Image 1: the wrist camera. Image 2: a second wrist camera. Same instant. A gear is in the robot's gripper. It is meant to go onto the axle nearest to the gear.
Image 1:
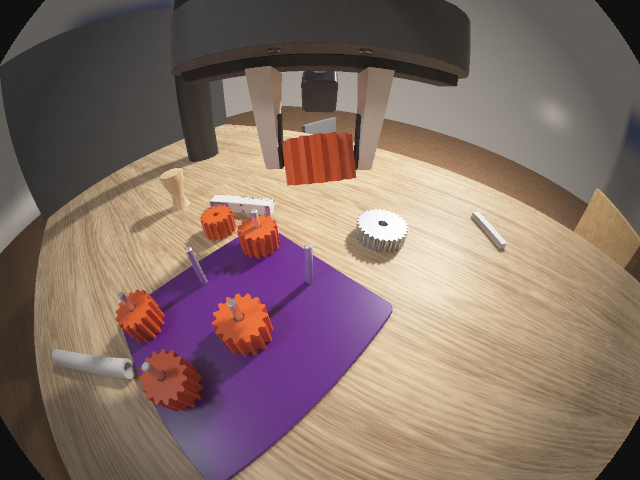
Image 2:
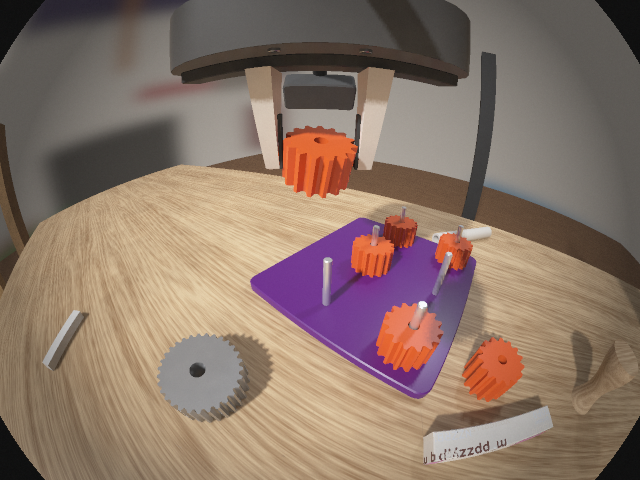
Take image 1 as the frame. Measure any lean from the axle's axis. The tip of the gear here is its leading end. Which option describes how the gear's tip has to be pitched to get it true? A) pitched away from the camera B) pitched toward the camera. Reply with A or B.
A

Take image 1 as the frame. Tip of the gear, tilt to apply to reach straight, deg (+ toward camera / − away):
-23°

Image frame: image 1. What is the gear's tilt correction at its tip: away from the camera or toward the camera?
The tip needs 23° away from the camera.

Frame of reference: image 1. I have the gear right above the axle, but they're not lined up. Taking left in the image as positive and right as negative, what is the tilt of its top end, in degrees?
7°

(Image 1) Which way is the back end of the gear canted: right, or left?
It's canted left.

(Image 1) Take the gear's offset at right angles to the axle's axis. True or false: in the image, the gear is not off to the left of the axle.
True

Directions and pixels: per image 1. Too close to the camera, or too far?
Too close.

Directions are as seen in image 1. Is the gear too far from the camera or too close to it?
Too close to the camera, by 5.7 mm.

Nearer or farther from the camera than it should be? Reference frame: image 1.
nearer
